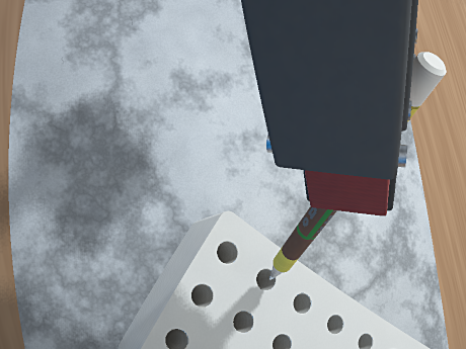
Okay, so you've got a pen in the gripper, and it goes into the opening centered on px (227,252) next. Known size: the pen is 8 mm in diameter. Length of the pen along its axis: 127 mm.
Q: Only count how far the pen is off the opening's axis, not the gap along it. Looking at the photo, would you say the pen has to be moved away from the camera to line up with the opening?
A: No

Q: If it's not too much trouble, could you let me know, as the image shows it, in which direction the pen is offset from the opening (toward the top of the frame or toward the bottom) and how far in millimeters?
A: Toward the bottom of the frame, 12 mm

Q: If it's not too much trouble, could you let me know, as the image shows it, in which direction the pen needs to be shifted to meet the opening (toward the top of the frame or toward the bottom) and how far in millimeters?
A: Toward the top of the frame, 12 mm

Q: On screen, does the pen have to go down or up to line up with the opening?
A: Up

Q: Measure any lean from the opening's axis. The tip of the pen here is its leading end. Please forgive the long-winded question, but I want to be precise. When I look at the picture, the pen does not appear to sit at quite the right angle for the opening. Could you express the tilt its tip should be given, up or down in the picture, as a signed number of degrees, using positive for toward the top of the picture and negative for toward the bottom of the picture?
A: +23°

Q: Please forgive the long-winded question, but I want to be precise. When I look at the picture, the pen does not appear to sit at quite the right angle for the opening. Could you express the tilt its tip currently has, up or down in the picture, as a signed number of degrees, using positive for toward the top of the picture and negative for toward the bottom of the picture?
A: -23°

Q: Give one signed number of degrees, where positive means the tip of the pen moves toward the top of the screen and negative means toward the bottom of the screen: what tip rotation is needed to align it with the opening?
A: 23

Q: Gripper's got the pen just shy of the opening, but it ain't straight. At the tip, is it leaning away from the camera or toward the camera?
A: Away

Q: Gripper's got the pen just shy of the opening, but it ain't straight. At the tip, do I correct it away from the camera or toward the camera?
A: Toward

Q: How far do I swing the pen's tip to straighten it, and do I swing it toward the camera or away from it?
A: 8°, toward the camera
